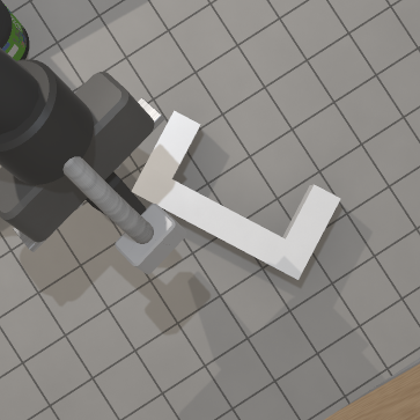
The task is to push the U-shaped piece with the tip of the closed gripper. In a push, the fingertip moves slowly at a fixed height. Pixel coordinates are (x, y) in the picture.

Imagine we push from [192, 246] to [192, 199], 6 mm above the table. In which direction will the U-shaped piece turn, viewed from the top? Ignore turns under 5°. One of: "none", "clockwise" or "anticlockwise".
clockwise

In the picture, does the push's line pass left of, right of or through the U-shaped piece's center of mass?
Left of it

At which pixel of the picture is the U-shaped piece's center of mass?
[229, 206]
